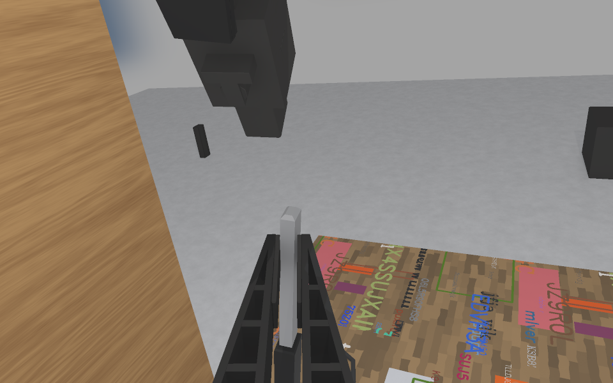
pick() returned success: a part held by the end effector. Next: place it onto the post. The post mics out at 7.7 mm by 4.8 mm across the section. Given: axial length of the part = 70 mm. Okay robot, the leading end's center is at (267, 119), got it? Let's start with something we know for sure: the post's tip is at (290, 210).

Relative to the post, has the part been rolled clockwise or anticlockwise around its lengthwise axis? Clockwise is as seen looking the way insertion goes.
anticlockwise
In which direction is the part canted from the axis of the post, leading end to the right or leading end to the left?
right
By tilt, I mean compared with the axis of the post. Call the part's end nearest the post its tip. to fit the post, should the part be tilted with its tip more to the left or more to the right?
left
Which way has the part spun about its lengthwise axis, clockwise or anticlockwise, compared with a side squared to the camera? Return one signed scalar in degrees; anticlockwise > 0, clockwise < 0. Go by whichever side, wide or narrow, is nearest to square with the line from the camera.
-22.9
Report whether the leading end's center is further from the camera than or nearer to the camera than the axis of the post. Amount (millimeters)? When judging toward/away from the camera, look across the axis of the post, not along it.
2.7 mm further
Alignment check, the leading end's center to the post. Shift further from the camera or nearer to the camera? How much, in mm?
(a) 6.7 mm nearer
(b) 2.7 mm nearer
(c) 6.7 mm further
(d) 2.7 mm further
b
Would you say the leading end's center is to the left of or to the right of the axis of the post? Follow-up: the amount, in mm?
7.2 mm left
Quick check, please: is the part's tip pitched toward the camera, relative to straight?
No
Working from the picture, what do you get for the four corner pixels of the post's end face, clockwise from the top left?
(289, 205), (296, 207), (292, 215), (284, 214)
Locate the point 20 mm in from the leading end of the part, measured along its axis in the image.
(251, 67)
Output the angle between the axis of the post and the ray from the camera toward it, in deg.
58.6
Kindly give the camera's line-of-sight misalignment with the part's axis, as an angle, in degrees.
40.3
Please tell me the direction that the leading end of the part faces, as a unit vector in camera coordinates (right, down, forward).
[0.12, 0.49, 0.86]
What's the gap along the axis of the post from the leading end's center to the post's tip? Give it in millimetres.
28.8 mm
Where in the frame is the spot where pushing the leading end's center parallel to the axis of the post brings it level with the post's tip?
(268, 206)
